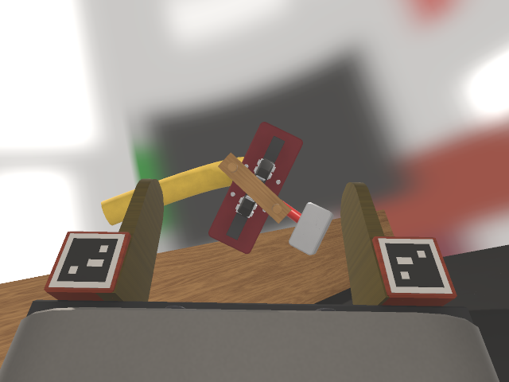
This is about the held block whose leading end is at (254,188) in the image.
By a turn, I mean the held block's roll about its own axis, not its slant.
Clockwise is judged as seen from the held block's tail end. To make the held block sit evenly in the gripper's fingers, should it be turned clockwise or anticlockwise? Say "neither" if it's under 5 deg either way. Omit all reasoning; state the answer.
clockwise

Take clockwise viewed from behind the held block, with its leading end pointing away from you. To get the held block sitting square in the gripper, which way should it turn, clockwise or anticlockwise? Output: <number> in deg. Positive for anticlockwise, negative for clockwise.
-17.5

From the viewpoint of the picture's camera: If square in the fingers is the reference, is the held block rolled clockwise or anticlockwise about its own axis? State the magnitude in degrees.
clockwise, 17.5 deg

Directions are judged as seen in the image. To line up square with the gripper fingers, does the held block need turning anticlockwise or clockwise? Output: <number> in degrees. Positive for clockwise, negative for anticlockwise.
-17.5
